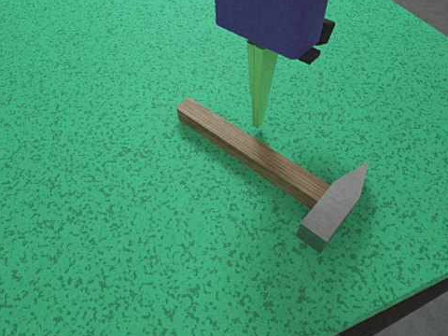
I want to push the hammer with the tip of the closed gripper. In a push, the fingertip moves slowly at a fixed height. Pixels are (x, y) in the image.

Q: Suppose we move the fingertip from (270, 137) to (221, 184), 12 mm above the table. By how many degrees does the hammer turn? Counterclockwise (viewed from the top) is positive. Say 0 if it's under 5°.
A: 38
